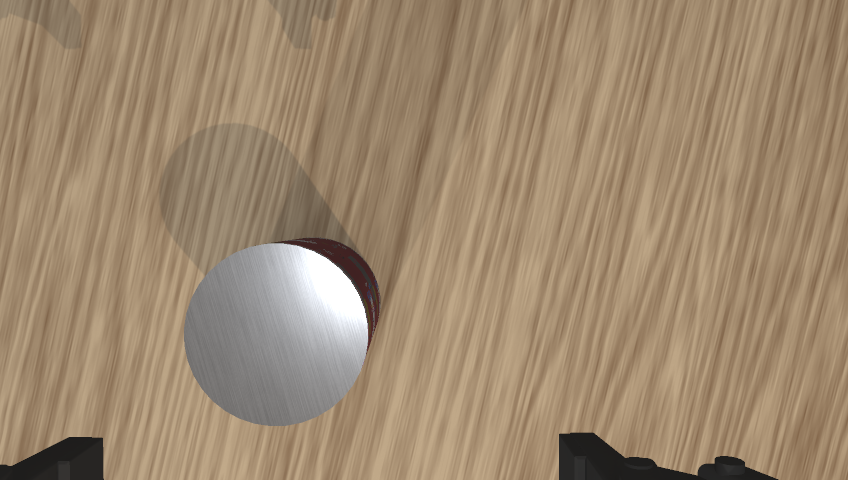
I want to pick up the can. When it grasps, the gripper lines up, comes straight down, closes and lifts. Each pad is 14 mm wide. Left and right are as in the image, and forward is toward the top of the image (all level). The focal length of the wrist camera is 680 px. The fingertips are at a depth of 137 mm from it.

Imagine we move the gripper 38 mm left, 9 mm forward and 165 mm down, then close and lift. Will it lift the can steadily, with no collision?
Yes.

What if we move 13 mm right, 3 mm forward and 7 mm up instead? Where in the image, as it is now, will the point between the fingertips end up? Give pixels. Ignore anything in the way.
(395, 464)

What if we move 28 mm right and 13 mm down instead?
(467, 447)

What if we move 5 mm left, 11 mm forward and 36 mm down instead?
(328, 377)

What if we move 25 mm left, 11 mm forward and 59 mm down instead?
(270, 356)
